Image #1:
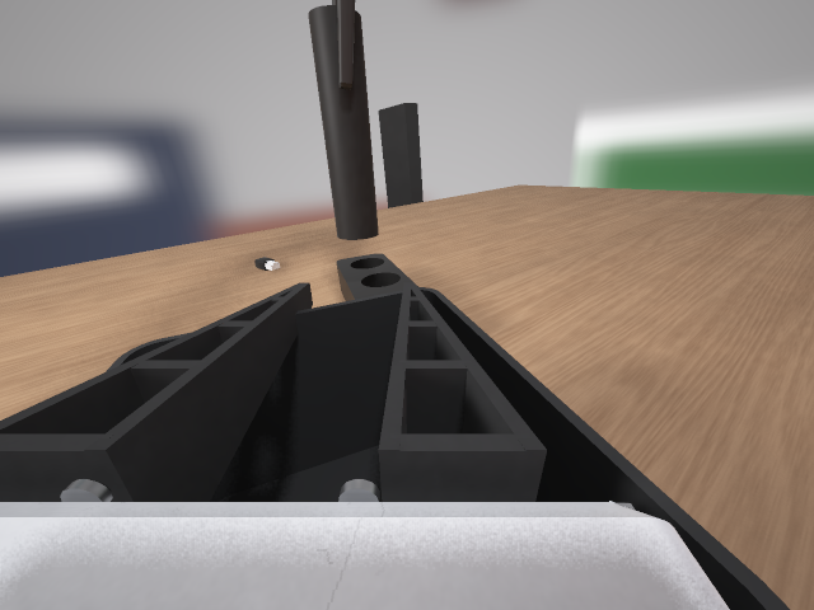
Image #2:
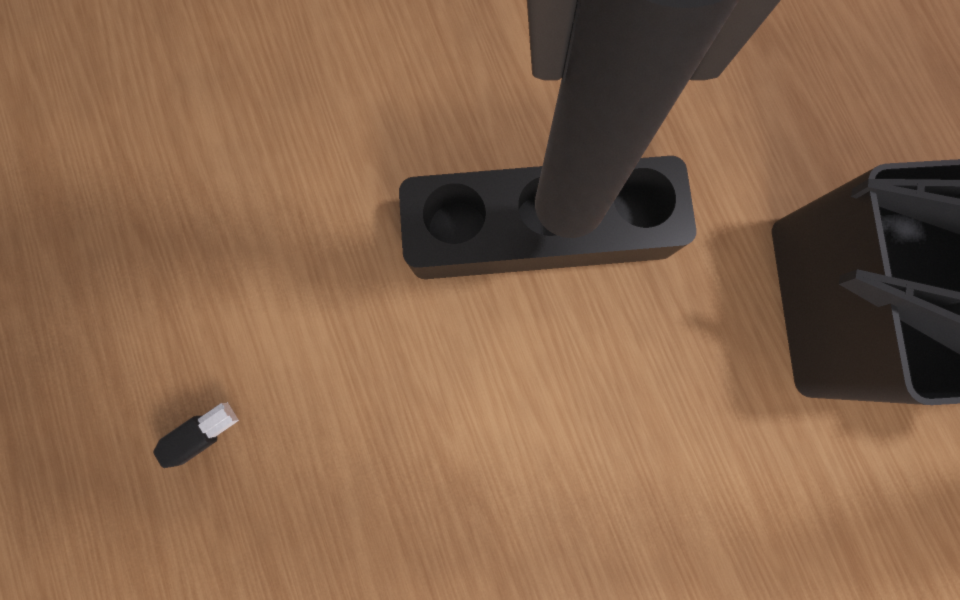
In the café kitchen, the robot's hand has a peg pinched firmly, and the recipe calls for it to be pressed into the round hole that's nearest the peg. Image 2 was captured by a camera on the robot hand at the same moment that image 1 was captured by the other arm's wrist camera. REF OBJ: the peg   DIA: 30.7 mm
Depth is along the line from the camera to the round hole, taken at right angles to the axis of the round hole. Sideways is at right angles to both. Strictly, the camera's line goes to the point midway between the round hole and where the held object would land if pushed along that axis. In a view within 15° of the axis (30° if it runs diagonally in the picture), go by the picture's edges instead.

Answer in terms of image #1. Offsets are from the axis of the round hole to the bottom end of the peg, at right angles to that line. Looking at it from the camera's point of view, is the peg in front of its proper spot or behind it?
front
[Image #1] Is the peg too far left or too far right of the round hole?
left
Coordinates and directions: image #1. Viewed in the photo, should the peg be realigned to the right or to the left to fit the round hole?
Right
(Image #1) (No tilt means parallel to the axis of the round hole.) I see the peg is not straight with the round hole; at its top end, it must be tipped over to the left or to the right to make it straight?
It must be tipped to the left.
